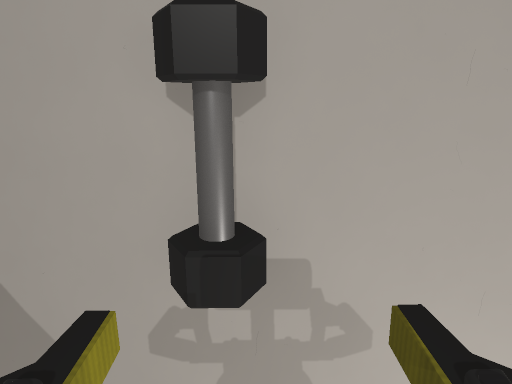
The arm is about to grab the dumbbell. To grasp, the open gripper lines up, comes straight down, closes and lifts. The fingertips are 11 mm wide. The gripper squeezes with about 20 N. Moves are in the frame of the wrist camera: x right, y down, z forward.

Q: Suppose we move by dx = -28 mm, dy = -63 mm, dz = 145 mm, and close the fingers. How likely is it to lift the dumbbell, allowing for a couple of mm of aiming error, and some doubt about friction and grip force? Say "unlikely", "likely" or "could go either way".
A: could go either way

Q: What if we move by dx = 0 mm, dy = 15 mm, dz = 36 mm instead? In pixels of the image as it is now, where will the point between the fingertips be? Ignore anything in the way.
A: [254, 332]

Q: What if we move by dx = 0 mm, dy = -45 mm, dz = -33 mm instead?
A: [253, 124]

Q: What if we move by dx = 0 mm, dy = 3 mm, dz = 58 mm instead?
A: [255, 281]

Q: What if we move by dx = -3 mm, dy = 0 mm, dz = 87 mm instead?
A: [249, 261]

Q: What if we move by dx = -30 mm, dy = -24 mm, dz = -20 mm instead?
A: [100, 242]
